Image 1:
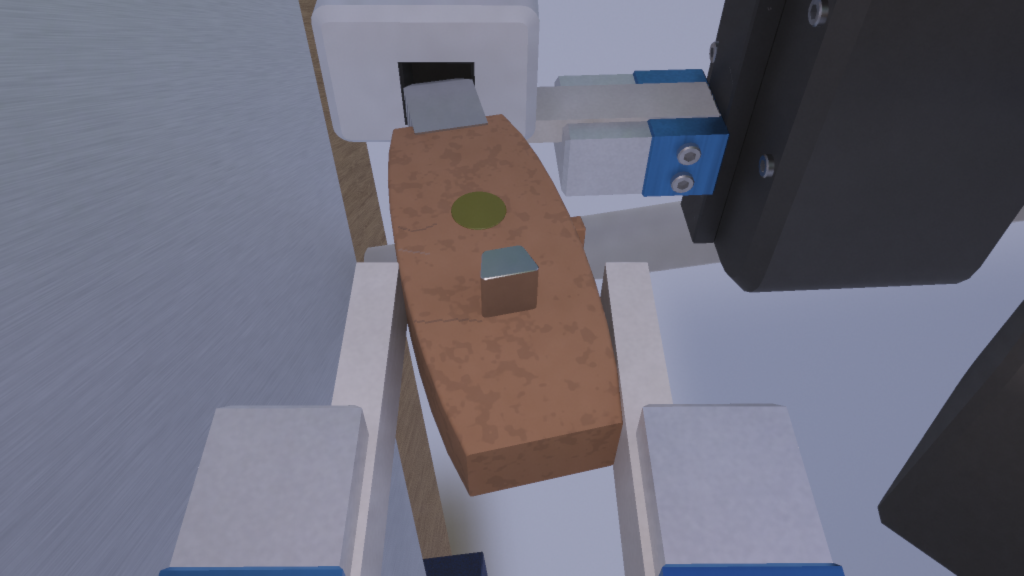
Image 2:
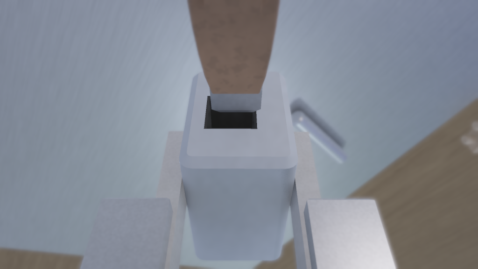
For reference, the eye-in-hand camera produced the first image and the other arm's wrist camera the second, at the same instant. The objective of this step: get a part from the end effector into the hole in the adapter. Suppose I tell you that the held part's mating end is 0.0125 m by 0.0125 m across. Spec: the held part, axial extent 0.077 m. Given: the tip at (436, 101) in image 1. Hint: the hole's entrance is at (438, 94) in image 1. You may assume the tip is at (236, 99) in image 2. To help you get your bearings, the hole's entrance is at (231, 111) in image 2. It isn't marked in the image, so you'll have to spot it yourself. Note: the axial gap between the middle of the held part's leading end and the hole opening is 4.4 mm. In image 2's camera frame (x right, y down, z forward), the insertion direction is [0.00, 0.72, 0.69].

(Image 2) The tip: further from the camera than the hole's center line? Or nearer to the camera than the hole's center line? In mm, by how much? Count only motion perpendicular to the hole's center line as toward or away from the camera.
0.0 mm
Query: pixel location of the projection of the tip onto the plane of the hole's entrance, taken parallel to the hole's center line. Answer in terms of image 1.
(437, 87)
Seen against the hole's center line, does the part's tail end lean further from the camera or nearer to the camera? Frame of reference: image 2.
Nearer
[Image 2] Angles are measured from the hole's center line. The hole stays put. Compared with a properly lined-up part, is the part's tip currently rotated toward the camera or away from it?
The tip is rotated 13° away from the camera.
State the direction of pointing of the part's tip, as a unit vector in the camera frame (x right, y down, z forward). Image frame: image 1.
[-0.24, -0.73, 0.64]
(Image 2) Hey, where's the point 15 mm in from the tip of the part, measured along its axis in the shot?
(235, 59)
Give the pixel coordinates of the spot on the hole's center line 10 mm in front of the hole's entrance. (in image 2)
(230, 82)
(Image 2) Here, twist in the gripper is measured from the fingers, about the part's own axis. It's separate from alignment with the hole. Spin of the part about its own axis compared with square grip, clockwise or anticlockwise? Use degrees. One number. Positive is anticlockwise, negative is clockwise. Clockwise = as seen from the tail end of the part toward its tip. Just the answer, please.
0
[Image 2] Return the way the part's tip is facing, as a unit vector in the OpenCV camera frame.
[0.00, 0.54, 0.84]
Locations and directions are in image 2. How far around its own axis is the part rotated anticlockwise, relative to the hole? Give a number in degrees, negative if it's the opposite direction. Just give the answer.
0
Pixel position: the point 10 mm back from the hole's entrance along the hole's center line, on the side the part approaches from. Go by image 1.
(435, 125)
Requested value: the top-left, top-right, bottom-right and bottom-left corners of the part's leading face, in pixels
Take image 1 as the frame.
(411, 84), (458, 78), (460, 117), (415, 123)
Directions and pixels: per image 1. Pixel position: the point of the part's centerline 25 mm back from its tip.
(462, 186)
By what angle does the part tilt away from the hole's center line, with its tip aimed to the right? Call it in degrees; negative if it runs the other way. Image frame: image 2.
1
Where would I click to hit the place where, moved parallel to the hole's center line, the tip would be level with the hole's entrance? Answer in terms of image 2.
(236, 111)
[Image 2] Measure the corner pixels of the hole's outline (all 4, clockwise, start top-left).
(209, 97), (253, 97), (254, 127), (206, 127)
